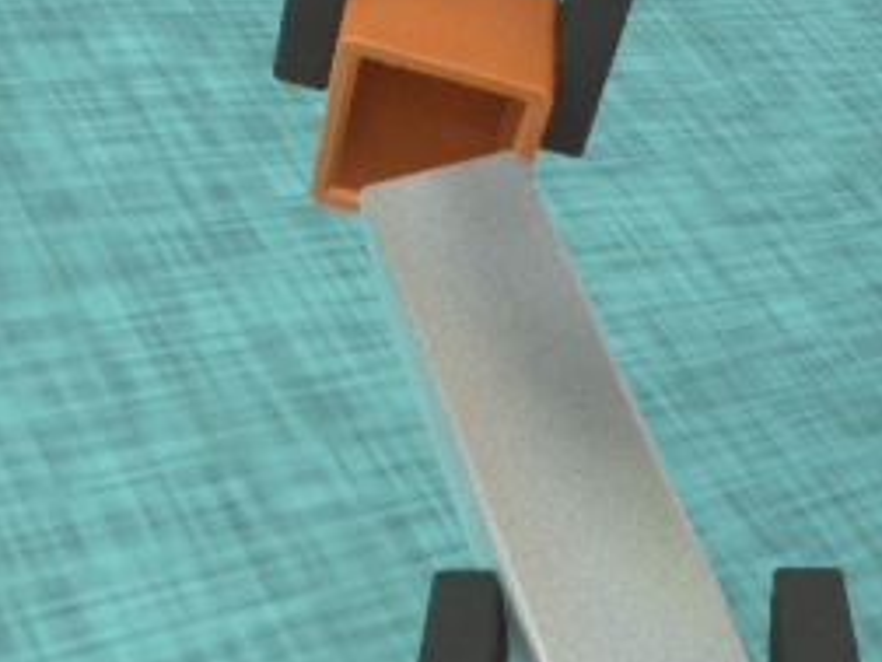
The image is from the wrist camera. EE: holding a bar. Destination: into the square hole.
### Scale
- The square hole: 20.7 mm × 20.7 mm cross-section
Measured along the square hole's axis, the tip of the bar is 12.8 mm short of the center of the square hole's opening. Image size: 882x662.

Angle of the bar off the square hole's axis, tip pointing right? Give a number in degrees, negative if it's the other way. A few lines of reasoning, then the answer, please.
Tip at (448, 227)
50 mm back along its center line: (584, 561)
If it were straight, that would be at (407, 555)
The difference has a component of 179.2 px right
At about 9.7 px/mm, that's 179.2 / 9.7 = 18.5 mm
Its rear end leans asin(18.5 / 50) = 22° that way, so its tip points left
=> -22
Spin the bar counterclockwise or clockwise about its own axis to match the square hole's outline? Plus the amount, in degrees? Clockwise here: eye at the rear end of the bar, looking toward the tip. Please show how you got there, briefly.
Across its tip, its midline runs from (368, 247) to (527, 207)
Matched to the square hole, that would run from (368, 228) to (524, 225)
So it's rolled about 18° counterclockwise
=> clockwise, 18 degrees
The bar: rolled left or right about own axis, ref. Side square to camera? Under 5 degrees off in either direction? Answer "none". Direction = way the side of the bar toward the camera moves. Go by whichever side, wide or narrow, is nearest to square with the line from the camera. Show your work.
Across its tip, its midline runs from (368, 247) to (527, 207)
Square to the camera, that would run from (371, 257) to (525, 197)
So it's rolled about 10° right
=> right
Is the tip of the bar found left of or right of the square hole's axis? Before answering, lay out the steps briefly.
Tip at (448, 227), square hole at (427, 149)
Gap along the axis ≈ 12.8 mm
Pushed straight in, it lands at (457, 159)
Its miss has a component of 31.2 px right
Scale that way ≈ 8.05 px/mm
Offset = 31.2 / 8.05 = 3.9 mm
=> right
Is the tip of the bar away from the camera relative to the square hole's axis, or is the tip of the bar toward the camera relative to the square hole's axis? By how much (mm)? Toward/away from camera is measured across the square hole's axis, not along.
away, 0.7 mm
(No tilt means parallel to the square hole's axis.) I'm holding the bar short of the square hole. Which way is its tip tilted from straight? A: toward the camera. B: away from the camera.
A
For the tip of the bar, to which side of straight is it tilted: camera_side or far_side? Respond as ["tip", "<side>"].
["tip", "camera_side"]
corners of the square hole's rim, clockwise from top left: (359, 61), (527, 106), (488, 229), (331, 191)
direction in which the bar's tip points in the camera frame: [-0.36, -0.80, 0.49]
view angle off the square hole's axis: 39 degrees
